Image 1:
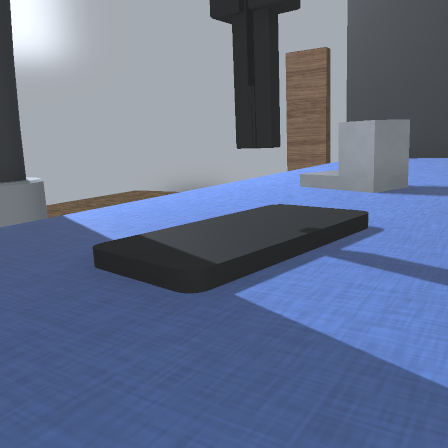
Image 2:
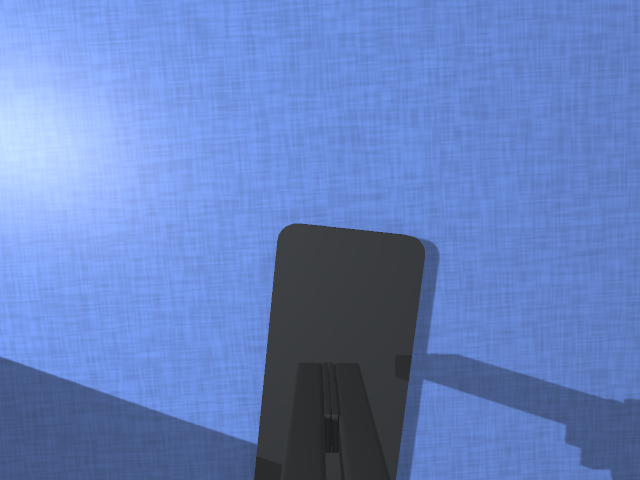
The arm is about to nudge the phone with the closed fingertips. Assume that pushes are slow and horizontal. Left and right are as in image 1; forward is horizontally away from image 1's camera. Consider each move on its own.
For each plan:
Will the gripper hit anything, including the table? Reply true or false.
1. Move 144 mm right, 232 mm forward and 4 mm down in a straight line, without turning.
true
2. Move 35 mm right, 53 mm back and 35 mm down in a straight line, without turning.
false
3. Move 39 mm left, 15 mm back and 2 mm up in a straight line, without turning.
false
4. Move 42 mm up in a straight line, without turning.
false
